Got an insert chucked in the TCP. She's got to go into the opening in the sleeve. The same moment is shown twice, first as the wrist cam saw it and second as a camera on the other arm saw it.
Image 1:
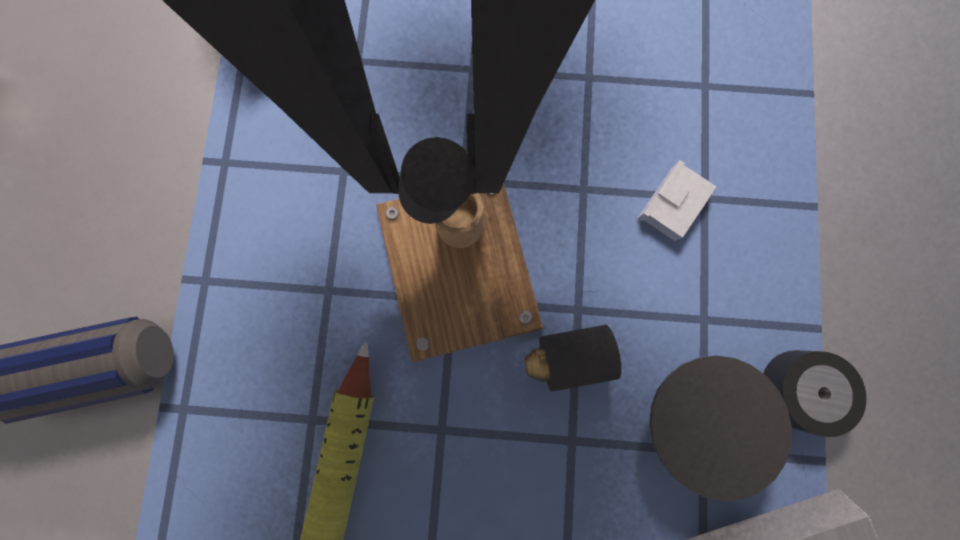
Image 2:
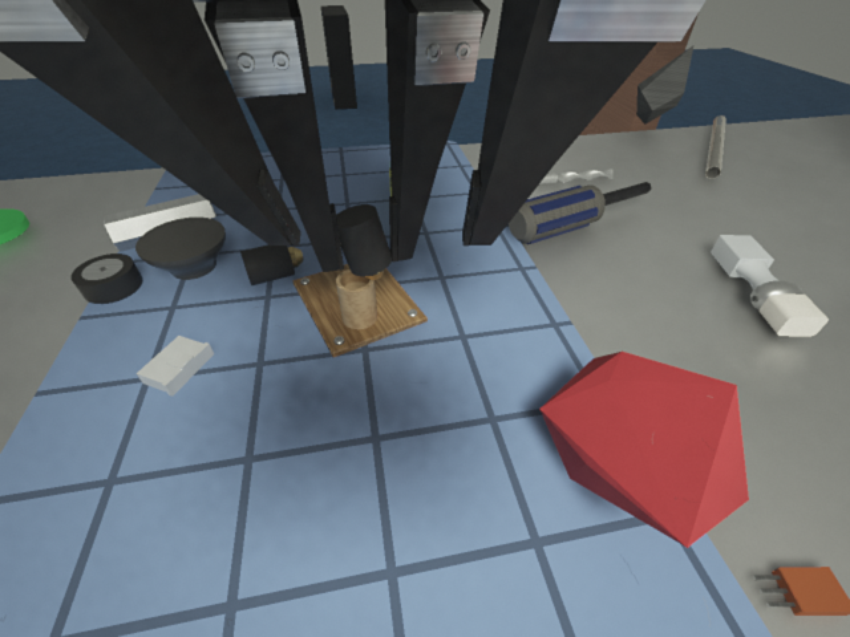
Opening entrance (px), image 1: (456, 207)
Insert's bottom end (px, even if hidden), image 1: (427, 196)
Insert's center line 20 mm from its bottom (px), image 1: (434, 183)
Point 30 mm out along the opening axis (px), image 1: (450, 175)
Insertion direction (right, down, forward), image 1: [0.00, 0.14, 0.99]
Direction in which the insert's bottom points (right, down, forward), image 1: [-0.21, 0.03, 0.98]
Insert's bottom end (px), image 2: (375, 275)
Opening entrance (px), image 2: (355, 278)
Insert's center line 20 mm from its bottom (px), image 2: (361, 237)
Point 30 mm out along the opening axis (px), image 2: (347, 220)
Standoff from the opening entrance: 2.1 mm
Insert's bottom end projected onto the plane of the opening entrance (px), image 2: (376, 279)
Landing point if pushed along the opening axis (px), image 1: (428, 199)
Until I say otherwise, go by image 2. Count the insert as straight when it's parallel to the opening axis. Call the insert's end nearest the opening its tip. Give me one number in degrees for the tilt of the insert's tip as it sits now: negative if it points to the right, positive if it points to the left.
-13°
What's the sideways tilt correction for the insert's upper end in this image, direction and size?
Right, 13°
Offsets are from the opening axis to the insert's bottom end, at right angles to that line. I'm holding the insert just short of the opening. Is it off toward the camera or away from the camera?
It's off toward the camera.
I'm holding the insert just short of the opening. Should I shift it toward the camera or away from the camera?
I should shift it away from the camera.
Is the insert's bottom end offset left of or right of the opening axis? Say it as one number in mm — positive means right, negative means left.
9.4
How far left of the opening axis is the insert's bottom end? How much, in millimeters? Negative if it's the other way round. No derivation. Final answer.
-9.4
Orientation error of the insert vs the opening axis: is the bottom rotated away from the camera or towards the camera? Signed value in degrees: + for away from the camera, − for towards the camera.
-5
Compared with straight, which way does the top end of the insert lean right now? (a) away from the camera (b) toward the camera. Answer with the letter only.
a
